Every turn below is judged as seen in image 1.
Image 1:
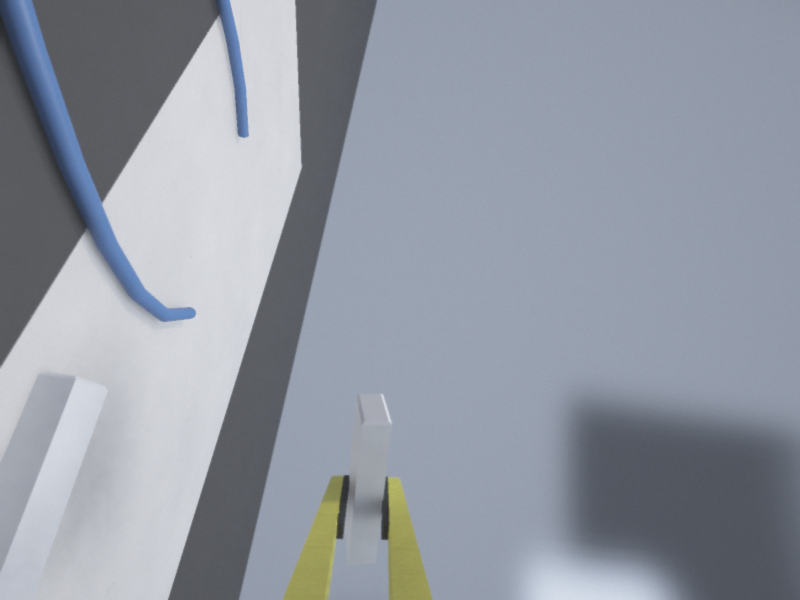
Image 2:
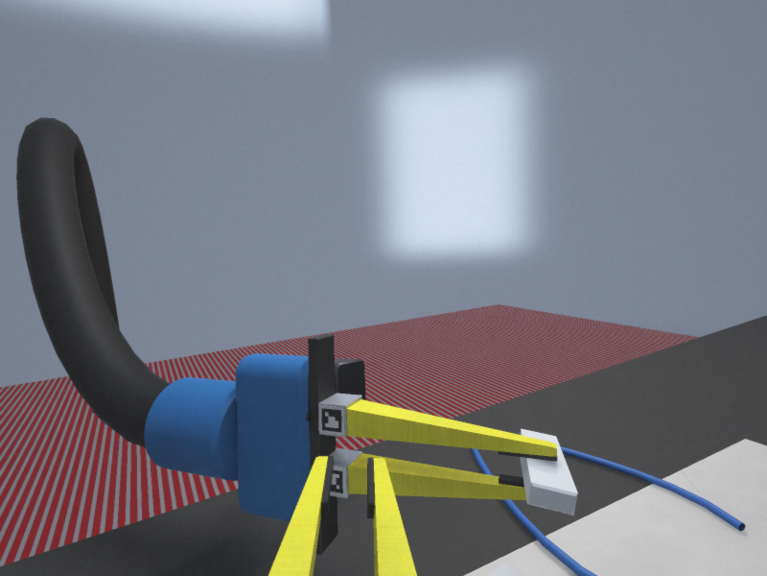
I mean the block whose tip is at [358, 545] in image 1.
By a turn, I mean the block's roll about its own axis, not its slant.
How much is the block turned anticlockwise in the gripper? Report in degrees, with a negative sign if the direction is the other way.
9
